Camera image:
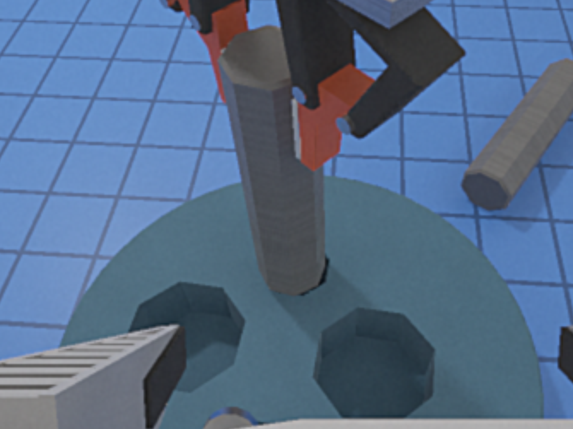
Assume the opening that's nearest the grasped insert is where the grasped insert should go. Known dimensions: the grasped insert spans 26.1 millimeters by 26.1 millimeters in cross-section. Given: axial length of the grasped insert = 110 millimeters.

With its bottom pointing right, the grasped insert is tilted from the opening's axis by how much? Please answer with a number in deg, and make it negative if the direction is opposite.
0
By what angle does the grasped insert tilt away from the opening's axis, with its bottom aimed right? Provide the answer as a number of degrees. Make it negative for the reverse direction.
0
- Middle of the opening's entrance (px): [296, 266]
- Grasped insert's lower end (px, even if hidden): [292, 268]
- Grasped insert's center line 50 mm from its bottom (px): [284, 194]
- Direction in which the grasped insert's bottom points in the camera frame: [0.01, 0.60, 0.80]
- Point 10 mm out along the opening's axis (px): [295, 253]
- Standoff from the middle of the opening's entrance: 1.4 mm
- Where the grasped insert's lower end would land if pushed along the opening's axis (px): [292, 270]
